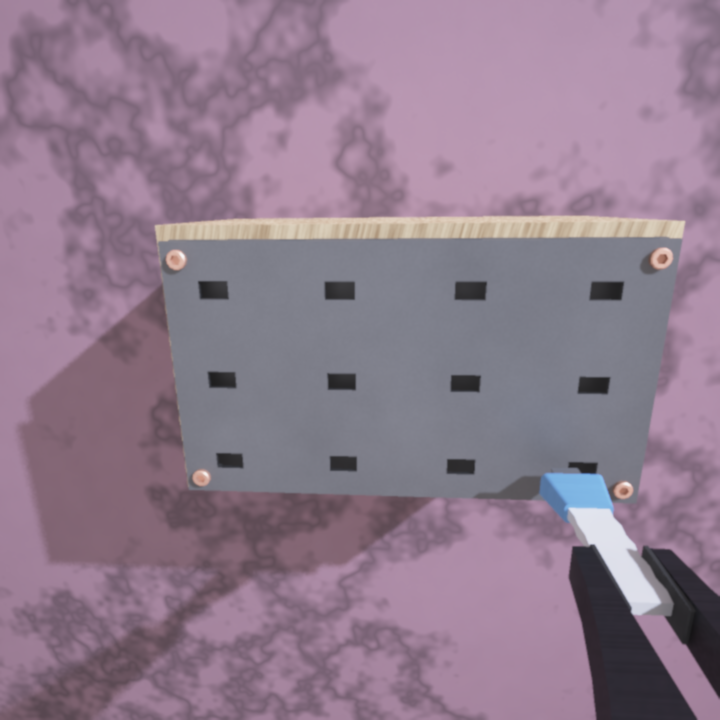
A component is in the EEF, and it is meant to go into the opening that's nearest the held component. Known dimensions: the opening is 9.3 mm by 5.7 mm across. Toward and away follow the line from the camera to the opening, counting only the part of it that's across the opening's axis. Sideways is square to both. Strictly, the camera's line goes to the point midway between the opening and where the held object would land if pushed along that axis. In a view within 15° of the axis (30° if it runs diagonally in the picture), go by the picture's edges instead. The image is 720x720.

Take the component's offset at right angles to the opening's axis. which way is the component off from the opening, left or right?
left
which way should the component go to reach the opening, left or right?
right
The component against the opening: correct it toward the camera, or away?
away
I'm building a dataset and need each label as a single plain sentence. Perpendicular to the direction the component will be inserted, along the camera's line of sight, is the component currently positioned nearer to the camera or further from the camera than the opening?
It is positioned nearer to the camera.
